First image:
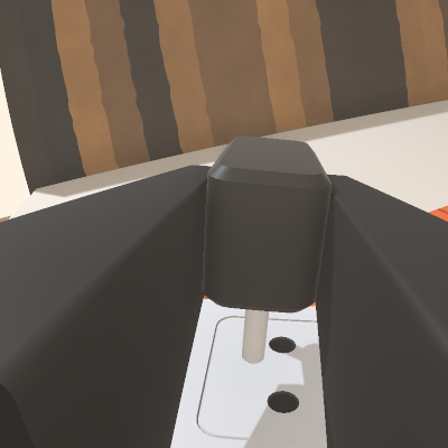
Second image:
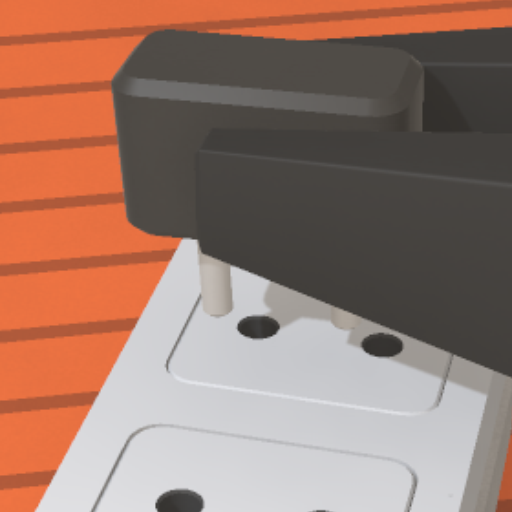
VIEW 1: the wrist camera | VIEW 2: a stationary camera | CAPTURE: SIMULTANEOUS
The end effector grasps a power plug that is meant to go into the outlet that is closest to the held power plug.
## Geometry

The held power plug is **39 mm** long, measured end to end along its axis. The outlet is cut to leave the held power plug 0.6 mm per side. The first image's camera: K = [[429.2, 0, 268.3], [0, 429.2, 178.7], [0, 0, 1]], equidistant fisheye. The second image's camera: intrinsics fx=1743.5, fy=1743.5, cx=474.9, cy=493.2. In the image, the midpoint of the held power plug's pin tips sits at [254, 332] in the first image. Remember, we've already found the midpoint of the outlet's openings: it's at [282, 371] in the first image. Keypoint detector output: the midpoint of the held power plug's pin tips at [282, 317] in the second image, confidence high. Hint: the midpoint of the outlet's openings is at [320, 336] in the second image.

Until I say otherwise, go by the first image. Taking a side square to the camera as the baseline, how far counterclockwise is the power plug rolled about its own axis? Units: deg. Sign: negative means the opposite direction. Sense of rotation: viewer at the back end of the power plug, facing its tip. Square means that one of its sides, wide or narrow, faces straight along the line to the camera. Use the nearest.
0
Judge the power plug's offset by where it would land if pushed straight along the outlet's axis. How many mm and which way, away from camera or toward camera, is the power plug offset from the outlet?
4.0 mm away from the camera.
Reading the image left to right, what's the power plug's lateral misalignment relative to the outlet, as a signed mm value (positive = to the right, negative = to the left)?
-6.7 mm
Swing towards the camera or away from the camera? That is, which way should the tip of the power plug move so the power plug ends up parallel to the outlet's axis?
away
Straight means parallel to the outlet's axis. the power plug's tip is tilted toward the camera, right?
yes
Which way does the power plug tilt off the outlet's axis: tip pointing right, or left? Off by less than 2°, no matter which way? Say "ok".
ok
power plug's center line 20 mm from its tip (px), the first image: [262, 247]
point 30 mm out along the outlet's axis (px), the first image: [296, 247]
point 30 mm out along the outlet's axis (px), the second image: [323, 158]
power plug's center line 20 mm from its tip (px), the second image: [275, 193]
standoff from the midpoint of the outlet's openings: 7.0 mm
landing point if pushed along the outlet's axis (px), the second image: [282, 356]
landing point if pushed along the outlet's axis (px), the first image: [253, 356]
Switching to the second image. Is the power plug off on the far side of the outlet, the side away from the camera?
No
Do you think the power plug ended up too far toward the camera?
Yes
